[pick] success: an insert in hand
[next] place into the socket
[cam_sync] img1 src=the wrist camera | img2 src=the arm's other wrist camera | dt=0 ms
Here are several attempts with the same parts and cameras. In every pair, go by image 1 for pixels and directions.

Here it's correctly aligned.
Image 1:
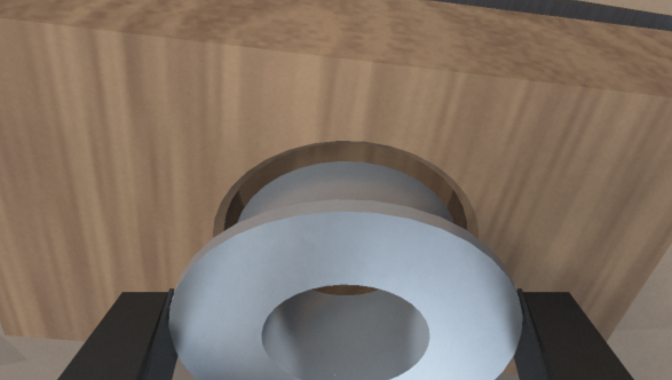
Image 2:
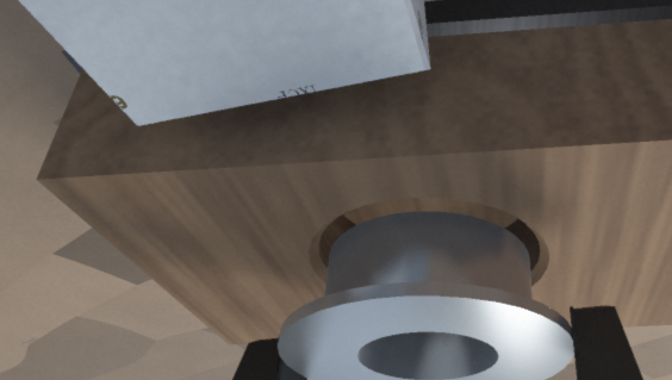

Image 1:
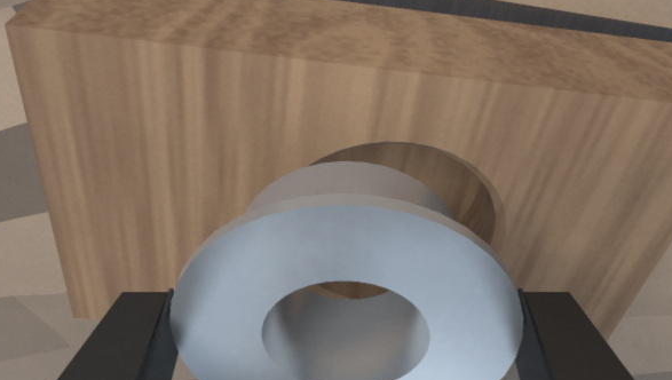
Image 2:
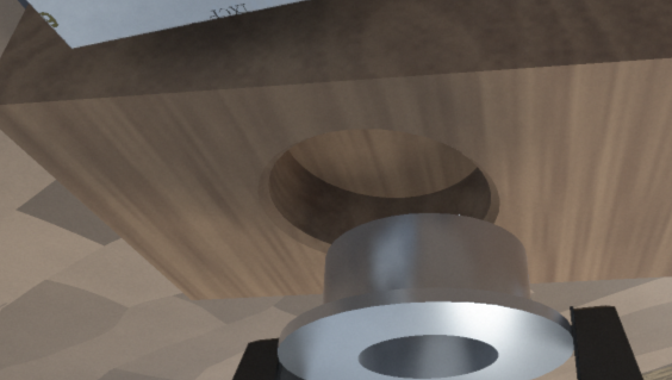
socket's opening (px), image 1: (386, 237)

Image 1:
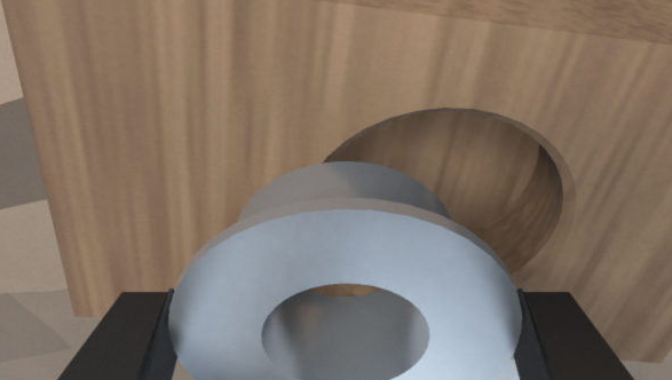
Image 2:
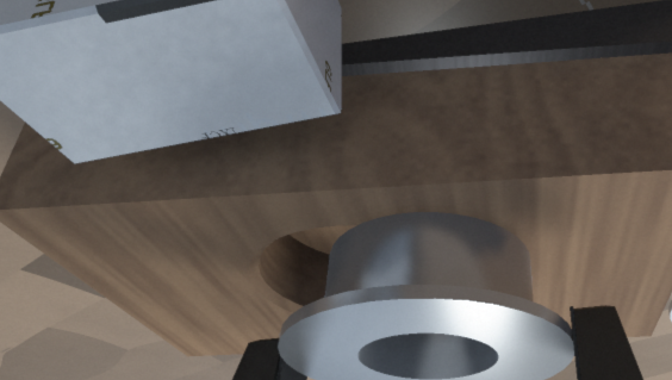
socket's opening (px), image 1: (436, 222)

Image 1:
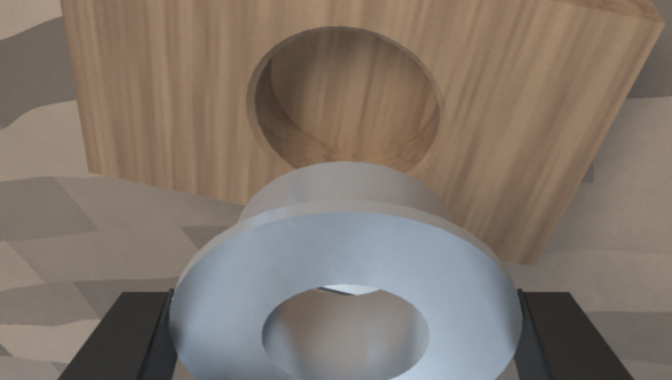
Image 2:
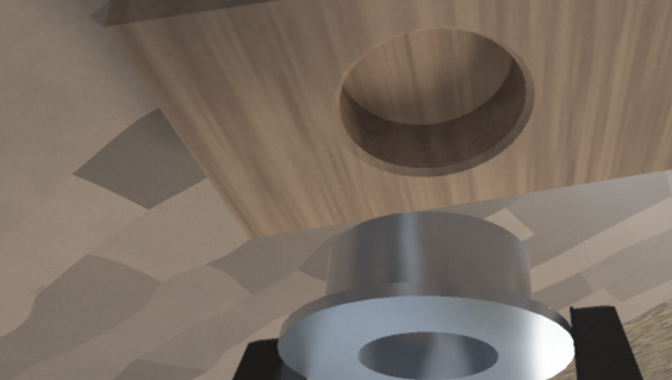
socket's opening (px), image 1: (344, 119)
